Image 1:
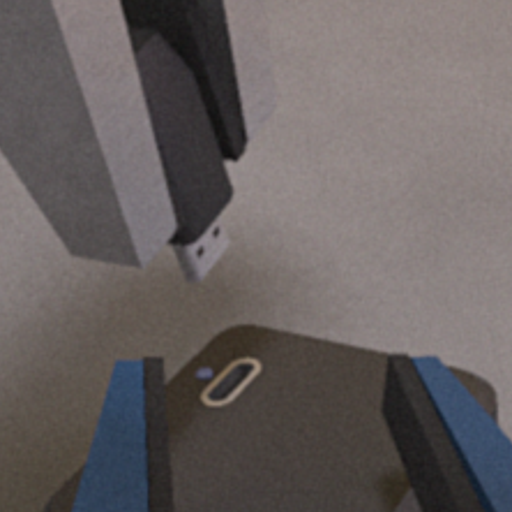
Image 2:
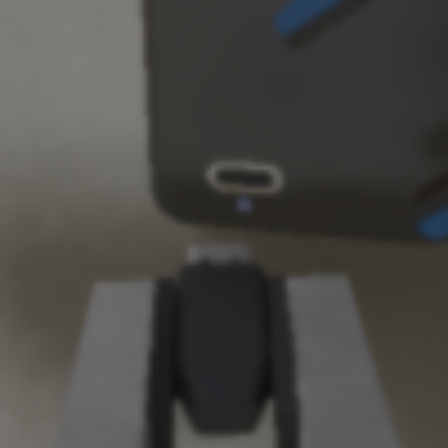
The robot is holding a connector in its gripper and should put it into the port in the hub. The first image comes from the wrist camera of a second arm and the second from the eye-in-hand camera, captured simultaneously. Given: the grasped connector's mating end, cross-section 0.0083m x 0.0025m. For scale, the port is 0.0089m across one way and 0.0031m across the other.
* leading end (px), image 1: (208, 262)
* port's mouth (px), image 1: (231, 381)
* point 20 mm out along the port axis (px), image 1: (199, 249)
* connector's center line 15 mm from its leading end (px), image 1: (168, 160)
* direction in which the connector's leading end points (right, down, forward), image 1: [0.32, 0.69, 0.65]
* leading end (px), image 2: (220, 251)
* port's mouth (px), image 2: (245, 177)
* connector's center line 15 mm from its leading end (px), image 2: (222, 329)
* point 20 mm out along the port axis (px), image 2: (223, 263)
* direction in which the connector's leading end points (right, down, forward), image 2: [-0.01, -0.47, 0.88]
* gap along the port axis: 17.8 mm
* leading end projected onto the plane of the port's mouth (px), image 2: (239, 176)
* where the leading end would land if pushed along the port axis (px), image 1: (235, 378)
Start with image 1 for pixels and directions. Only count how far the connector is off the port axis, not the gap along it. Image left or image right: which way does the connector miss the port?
Image right
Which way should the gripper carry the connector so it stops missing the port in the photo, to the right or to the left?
It should carry it to the left.
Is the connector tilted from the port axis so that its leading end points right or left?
right
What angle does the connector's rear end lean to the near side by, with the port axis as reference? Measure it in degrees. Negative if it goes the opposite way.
+7.3
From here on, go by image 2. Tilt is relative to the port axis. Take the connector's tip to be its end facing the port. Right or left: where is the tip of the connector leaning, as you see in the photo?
left
